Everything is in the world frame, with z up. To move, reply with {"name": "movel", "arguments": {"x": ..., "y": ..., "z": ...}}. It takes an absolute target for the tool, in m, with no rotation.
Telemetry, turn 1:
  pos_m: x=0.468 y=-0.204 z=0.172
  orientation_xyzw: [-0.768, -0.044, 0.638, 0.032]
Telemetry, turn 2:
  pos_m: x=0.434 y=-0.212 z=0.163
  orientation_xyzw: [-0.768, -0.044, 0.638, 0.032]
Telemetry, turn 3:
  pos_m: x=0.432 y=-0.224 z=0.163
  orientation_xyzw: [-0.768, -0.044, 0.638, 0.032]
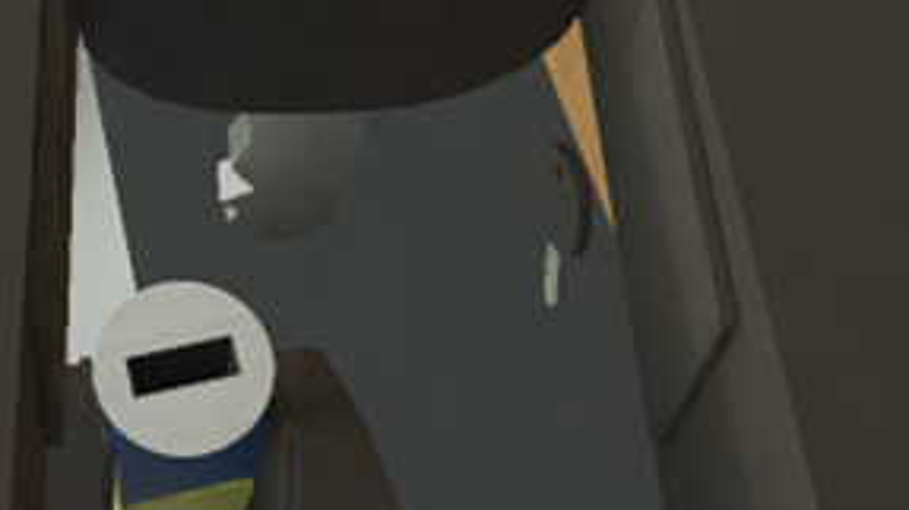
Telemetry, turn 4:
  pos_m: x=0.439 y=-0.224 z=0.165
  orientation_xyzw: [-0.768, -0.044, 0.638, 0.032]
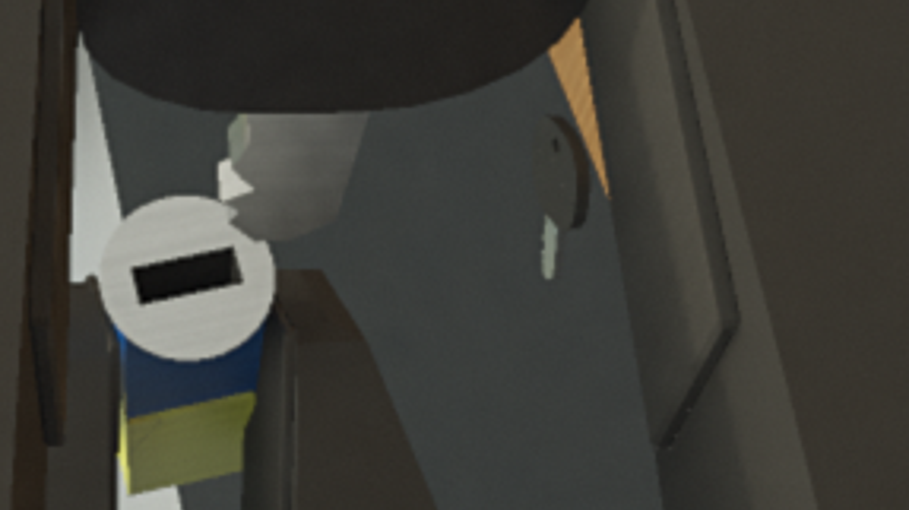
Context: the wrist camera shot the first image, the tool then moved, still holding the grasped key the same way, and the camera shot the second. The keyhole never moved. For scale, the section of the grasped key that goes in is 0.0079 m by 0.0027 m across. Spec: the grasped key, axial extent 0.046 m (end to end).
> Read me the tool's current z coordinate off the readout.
0.165

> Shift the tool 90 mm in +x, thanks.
{"name": "movel", "arguments": {"x": 0.529, "y": -0.224, "z": 0.165}}
